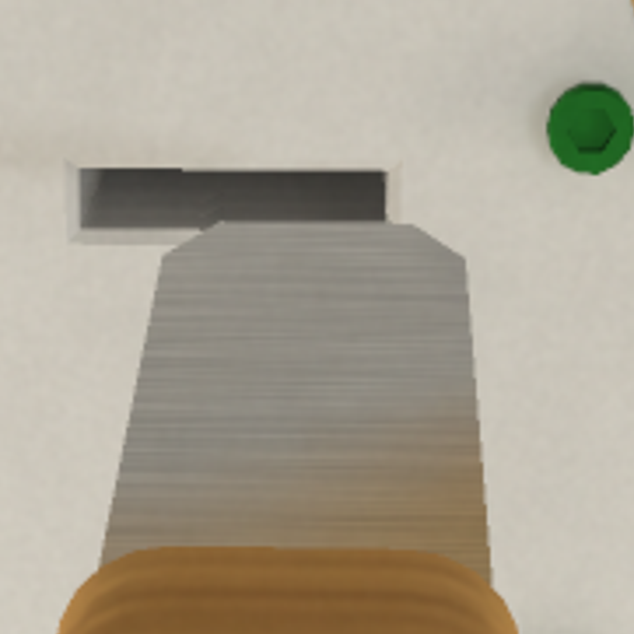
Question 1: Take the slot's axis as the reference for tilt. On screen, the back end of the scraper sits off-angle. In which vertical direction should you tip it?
Up
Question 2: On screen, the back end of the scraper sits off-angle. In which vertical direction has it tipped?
Down
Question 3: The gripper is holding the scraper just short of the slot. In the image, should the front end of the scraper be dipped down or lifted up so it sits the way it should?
down
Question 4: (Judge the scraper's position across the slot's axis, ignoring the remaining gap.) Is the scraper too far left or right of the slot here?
right
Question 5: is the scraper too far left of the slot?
no
